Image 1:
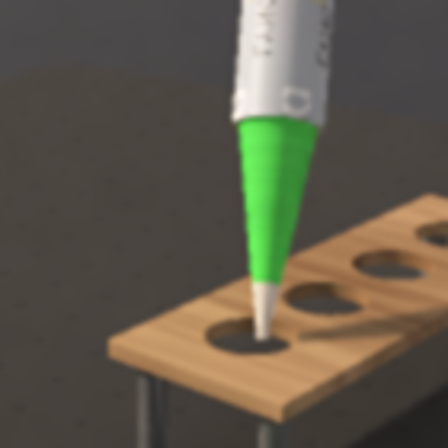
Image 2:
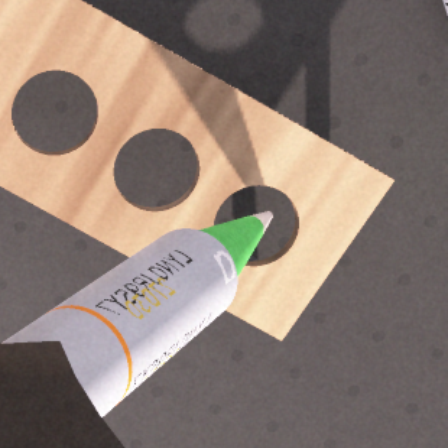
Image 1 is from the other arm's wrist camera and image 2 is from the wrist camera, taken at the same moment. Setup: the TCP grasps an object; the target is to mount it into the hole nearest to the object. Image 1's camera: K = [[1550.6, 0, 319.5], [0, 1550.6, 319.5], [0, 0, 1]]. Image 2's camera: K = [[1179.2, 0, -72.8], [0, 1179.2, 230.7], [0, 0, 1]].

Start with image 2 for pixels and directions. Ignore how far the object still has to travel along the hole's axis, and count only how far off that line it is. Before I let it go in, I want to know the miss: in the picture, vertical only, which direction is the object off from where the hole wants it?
Up
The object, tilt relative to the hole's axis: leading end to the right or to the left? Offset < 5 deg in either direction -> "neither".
Right
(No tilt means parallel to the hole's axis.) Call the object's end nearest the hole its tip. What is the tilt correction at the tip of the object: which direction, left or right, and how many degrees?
Left, 32°
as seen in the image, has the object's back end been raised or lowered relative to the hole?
it's been lowered.
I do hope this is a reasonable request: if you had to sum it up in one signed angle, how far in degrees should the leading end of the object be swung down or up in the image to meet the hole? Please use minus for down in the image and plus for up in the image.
-2°
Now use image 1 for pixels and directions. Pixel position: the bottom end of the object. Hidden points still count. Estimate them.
(262, 339)
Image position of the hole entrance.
(250, 336)
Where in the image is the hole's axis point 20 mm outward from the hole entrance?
(253, 230)
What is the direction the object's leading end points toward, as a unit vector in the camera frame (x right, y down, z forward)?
[-0.07, 0.99, -0.14]
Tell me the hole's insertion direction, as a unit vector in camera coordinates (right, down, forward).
[-0.04, 0.91, 0.40]
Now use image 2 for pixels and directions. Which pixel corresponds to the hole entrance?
(256, 226)
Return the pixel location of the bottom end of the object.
(268, 215)
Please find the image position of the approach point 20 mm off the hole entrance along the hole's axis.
(281, 258)
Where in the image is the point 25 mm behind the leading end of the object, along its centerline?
(220, 251)
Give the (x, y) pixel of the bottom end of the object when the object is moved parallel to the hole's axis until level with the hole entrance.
(268, 214)
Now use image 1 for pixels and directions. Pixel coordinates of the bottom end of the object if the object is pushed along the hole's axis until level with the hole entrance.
(262, 342)
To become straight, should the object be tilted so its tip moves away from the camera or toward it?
It should be tilted so its tip moves away from the camera.
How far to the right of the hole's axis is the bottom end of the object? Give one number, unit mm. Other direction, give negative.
2
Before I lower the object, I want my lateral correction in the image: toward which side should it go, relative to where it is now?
The left.
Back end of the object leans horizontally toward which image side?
Right
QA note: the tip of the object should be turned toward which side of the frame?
Right
